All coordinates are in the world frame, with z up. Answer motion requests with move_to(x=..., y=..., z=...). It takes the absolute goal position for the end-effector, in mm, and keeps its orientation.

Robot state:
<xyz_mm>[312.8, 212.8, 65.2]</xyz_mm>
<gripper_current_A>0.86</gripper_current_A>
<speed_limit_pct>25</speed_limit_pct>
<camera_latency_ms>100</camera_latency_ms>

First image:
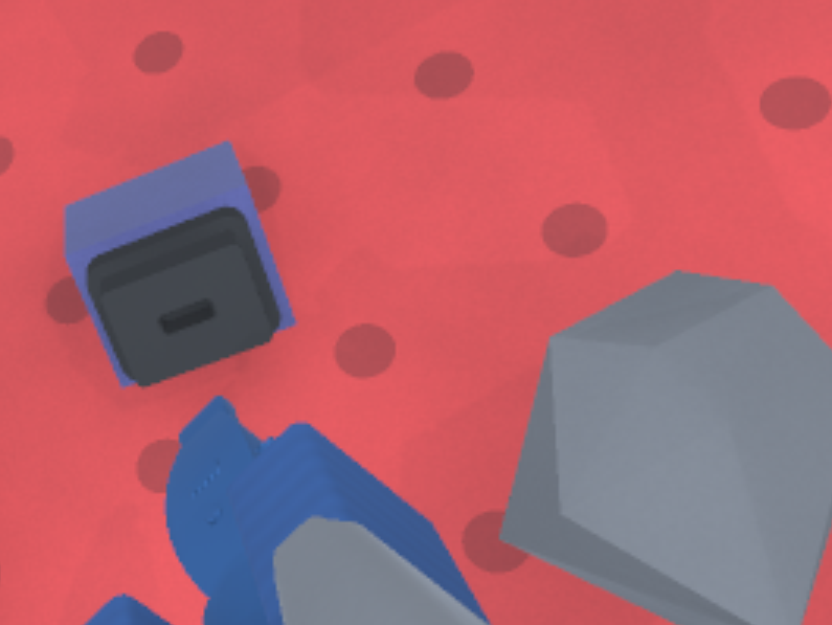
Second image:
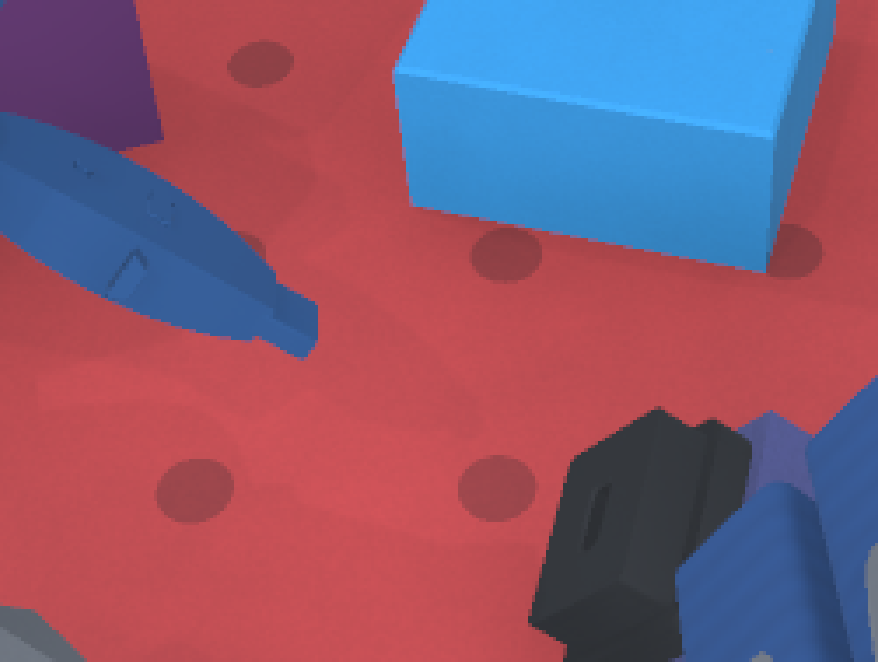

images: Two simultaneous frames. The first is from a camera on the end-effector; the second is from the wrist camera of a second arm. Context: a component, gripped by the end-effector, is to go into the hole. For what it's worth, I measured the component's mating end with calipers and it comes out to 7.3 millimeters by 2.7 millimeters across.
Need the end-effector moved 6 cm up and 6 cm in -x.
move_to(x=252.8, y=212.8, z=125.2)
